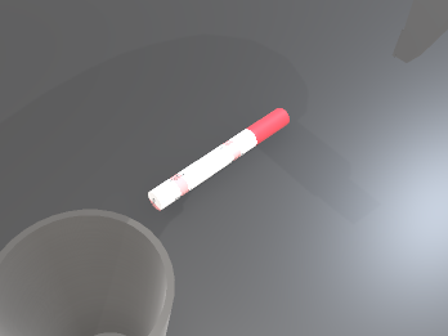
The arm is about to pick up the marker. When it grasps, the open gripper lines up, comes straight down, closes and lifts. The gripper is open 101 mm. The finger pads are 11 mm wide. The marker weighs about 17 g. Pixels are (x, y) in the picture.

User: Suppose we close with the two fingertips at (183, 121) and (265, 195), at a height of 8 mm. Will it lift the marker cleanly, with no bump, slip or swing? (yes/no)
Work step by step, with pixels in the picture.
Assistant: Way in: clear.
The fingers overlap it by 8 mm from their tips.
Width at the pads: 15 mm
Once gripped, the pads press on it about 5° from head-on.
Weight: about 17 g
Center of mass: (223, 155), 2 mm horizontally from the middle of where it's gripped
The pads can hold that.
Answer: yes
